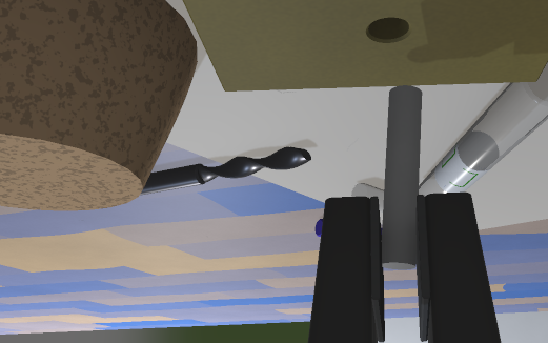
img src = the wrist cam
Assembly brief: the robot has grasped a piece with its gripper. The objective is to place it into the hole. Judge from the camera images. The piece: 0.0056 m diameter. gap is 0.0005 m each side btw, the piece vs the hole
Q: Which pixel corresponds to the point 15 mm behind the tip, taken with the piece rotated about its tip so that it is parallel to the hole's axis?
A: (409, 176)
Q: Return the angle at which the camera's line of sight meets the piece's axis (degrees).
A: 63
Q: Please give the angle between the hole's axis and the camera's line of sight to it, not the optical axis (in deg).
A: 58
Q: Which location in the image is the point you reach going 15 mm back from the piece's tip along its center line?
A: (401, 176)
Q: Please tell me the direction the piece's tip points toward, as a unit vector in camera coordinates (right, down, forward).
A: [0.07, -0.96, 0.26]
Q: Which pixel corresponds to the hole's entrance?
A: (388, 30)
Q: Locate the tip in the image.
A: (405, 93)
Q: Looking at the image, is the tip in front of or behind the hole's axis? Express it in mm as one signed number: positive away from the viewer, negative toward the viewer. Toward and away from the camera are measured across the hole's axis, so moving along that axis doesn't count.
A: 9
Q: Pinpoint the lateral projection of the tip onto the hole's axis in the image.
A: (390, 66)
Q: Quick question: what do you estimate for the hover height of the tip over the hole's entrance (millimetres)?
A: 6
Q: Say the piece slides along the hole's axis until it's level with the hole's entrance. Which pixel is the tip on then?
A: (404, 60)
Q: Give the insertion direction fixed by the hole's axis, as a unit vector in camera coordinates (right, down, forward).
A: [0.00, -0.96, 0.27]
